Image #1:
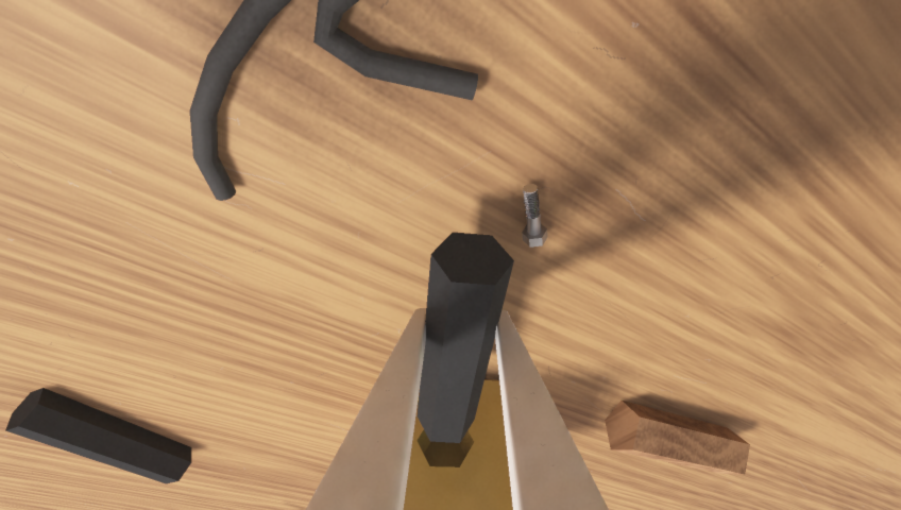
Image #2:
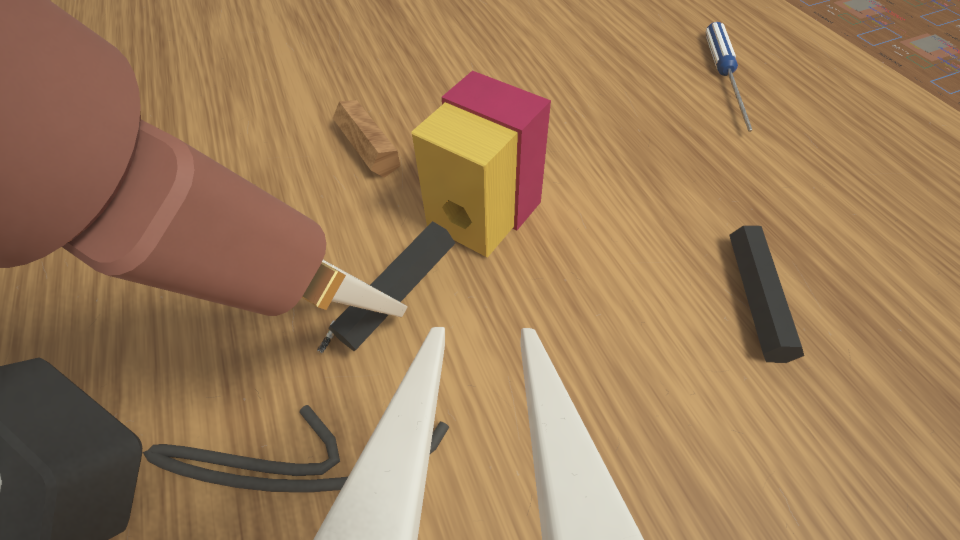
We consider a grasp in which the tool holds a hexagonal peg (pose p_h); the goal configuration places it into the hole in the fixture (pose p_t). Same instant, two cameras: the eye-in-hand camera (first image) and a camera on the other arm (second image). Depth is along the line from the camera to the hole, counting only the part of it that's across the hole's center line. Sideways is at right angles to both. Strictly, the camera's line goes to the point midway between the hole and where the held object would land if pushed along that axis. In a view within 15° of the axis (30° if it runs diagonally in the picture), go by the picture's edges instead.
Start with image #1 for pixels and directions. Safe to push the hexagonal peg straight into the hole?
Not yet. Swing the hexagonal peg's tail end 3 degrees left and 5 degrees closer to the camera, pivoting on its leading end. Shift the hexagonal peg 2.3 mm closer to the camera. Then guide it straight in.
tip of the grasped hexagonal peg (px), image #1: (445, 418)
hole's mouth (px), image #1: (445, 441)
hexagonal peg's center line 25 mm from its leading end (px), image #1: (452, 380)
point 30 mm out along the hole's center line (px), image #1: (447, 406)
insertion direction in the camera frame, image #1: [-0.05, 0.67, 0.74]
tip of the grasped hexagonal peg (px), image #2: (441, 234)
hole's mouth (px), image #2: (456, 214)
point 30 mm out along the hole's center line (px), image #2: (425, 248)
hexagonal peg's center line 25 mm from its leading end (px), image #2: (413, 264)
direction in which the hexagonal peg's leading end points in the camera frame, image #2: [0.61, -0.69, 0.39]
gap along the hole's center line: 15.6 mm
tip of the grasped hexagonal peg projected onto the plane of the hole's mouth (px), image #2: (457, 217)
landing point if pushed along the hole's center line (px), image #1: (444, 435)
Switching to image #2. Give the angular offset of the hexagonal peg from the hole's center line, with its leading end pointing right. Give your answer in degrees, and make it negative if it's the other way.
0
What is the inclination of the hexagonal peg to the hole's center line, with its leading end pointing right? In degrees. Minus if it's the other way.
0
